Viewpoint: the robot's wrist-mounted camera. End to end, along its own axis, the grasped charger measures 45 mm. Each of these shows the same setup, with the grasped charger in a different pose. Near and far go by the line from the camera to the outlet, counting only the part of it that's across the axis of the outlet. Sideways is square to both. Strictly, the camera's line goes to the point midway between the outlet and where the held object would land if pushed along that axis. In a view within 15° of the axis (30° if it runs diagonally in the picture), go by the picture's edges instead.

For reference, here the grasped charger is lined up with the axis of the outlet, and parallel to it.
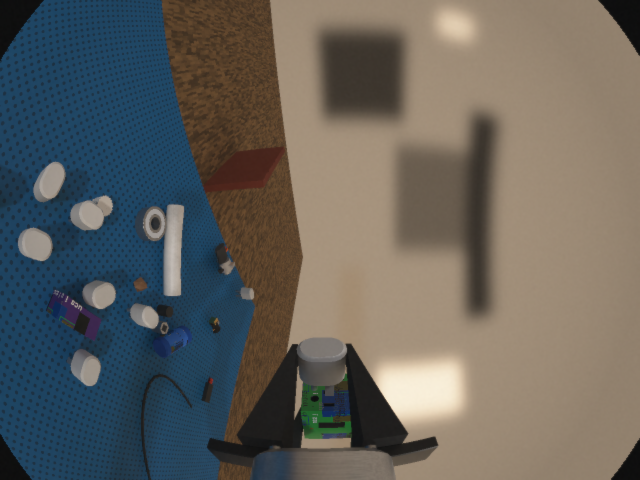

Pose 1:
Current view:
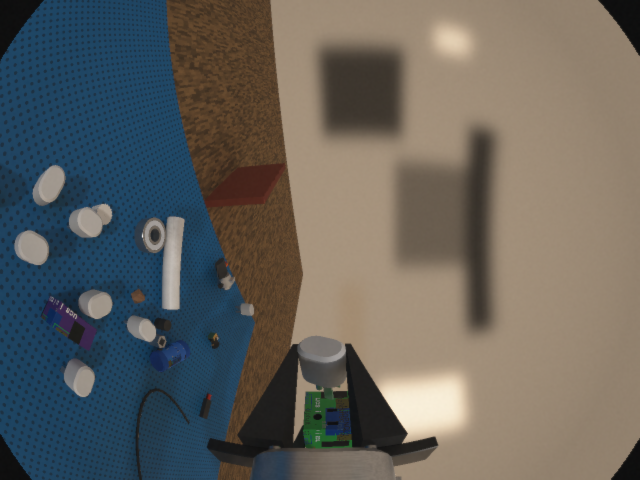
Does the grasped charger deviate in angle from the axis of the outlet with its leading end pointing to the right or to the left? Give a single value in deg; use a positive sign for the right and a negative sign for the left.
+5
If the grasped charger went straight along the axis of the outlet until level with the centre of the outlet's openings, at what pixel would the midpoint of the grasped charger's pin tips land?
x=326, y=404
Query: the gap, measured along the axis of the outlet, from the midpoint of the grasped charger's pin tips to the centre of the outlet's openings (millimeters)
18.2 mm

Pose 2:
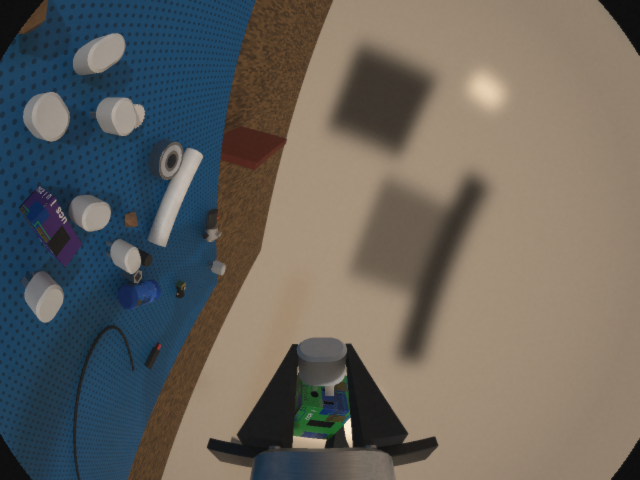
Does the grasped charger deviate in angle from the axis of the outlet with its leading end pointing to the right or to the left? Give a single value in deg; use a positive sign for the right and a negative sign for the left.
+18
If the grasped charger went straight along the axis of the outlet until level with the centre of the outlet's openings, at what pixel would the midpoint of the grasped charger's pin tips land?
x=318, y=394
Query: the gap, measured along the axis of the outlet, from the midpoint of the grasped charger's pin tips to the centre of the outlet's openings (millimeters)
8.0 mm

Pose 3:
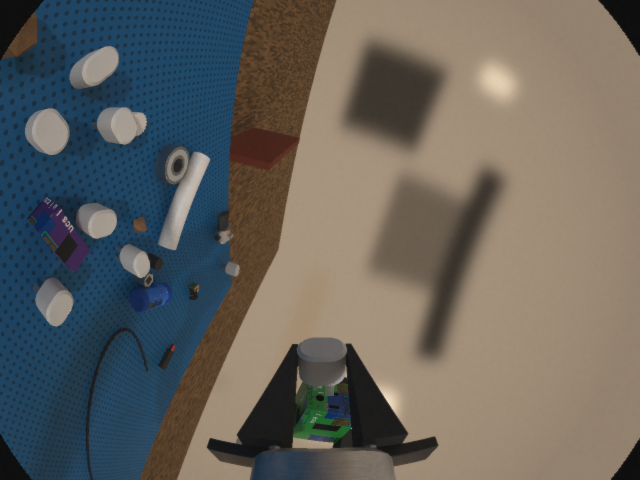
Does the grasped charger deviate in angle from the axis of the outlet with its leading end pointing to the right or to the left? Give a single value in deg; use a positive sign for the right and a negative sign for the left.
+17
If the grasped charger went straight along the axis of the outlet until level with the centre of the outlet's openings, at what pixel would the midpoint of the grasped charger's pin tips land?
x=319, y=393
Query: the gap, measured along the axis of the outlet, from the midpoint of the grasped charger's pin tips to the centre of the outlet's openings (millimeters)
6.0 mm

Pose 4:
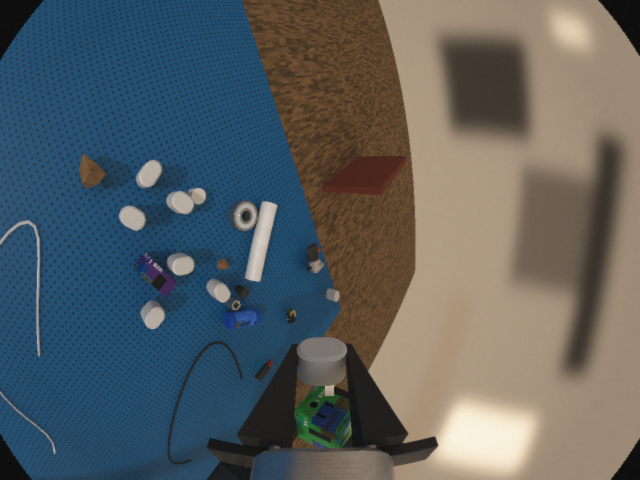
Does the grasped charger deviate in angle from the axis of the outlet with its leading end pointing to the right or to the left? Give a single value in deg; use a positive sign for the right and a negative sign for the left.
+1
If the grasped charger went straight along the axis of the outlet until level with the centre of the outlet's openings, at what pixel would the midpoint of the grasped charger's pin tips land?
x=321, y=405
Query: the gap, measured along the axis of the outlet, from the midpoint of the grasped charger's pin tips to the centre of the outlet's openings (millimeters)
23.1 mm

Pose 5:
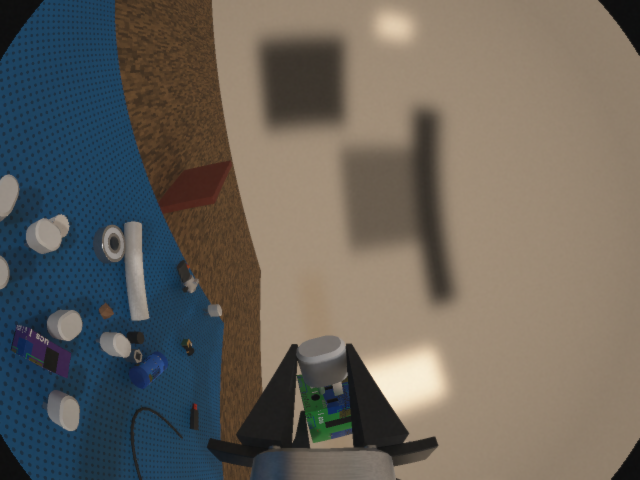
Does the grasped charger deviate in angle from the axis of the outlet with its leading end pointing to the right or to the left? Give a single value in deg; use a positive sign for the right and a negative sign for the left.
+5
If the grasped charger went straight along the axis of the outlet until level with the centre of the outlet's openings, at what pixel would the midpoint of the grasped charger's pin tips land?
x=330, y=393
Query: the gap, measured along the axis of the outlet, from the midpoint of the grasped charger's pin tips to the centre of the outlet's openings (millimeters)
3.5 mm

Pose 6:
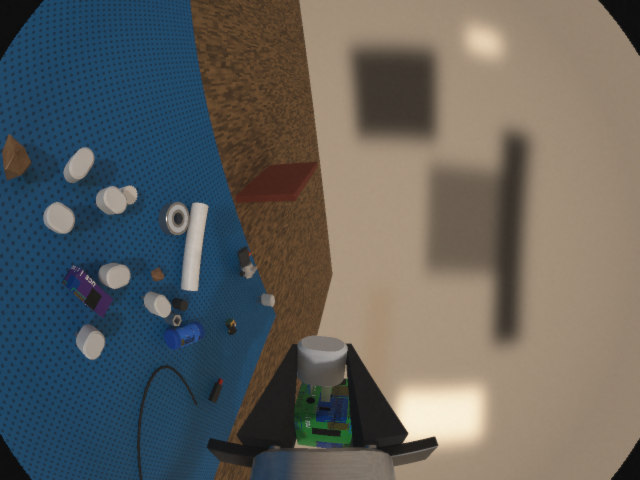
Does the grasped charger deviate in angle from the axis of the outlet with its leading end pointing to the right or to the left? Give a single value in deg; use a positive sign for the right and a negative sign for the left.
-3
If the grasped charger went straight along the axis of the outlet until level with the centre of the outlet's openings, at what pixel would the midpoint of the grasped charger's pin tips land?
x=319, y=398
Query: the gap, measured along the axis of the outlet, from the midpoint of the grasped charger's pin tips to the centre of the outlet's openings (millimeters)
5.1 mm

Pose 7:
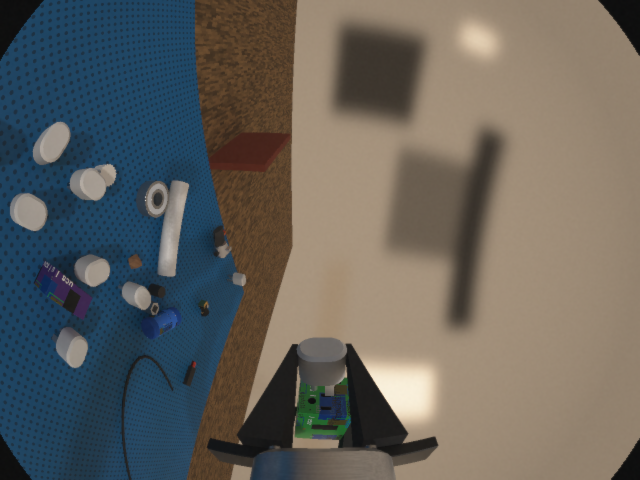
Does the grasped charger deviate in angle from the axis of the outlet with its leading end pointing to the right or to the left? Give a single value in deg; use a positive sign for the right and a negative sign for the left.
+8
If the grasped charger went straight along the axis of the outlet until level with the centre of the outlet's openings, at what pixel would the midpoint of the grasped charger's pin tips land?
x=319, y=399
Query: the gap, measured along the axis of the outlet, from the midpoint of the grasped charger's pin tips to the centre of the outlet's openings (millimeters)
16.0 mm
